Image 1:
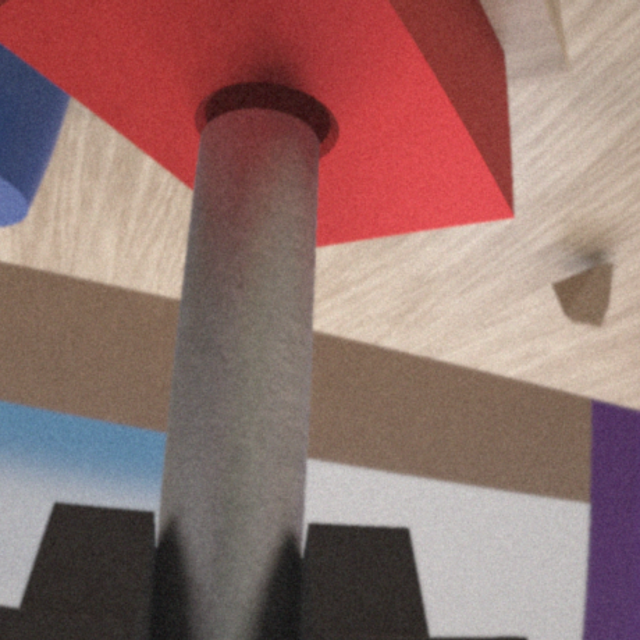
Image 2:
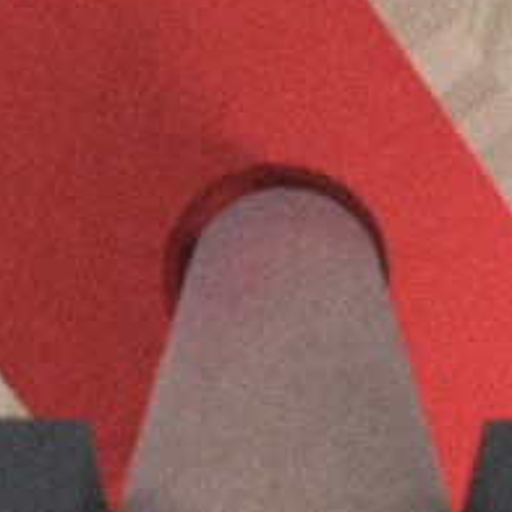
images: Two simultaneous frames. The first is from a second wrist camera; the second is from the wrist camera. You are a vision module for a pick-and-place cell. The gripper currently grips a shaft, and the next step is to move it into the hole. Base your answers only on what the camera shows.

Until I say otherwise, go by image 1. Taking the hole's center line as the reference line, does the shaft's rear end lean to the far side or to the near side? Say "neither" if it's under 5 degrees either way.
neither

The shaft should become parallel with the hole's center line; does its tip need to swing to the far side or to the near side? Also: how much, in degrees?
near side, 1 degree

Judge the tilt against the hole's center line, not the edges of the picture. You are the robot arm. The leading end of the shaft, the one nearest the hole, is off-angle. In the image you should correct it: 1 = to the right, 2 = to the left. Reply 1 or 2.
1

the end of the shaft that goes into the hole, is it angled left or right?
left
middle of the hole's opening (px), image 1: x=266, y=128
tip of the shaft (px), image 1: x=259, y=145
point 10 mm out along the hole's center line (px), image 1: x=259, y=177
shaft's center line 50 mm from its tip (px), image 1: x=236, y=445
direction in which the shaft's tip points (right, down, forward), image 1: [0.06, -0.95, 0.30]
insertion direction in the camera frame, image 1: [0.12, -0.95, 0.29]
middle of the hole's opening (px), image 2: x=276, y=276
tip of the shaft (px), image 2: x=284, y=282
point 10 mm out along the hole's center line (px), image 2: x=281, y=297
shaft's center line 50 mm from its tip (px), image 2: x=284, y=449
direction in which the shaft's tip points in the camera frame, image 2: [0.00, -0.31, 0.95]
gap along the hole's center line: 4 mm
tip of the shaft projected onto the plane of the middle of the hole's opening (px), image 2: x=282, y=274
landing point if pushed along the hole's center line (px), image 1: x=262, y=128
